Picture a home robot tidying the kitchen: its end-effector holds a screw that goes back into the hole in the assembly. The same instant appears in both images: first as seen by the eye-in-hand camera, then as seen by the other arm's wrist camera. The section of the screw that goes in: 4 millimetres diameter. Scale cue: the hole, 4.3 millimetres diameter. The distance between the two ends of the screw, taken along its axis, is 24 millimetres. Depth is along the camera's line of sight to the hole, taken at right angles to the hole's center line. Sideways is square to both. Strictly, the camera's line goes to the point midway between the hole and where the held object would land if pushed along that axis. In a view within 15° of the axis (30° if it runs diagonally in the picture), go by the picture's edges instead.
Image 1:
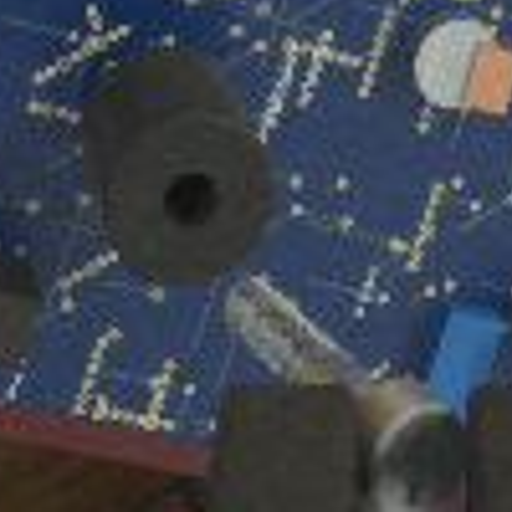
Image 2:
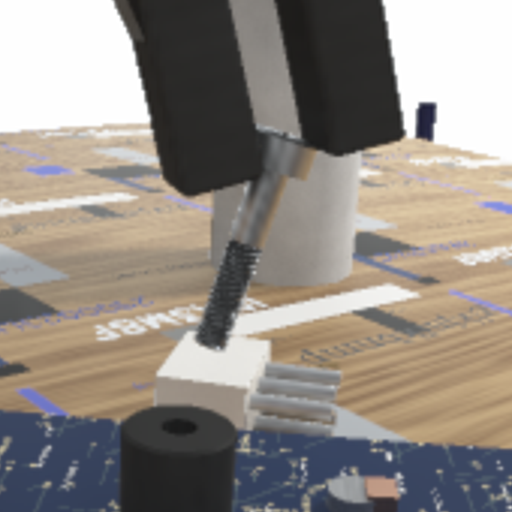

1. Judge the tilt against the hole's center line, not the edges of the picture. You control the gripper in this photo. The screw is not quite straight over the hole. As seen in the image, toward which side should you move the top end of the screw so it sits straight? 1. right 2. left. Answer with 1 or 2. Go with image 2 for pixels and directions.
2
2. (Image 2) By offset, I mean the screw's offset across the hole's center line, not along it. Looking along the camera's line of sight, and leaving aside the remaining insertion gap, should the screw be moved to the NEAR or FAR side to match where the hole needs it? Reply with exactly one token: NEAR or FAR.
FAR
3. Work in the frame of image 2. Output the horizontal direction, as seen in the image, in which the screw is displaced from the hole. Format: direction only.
right
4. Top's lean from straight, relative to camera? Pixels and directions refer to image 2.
4° away from the camera.
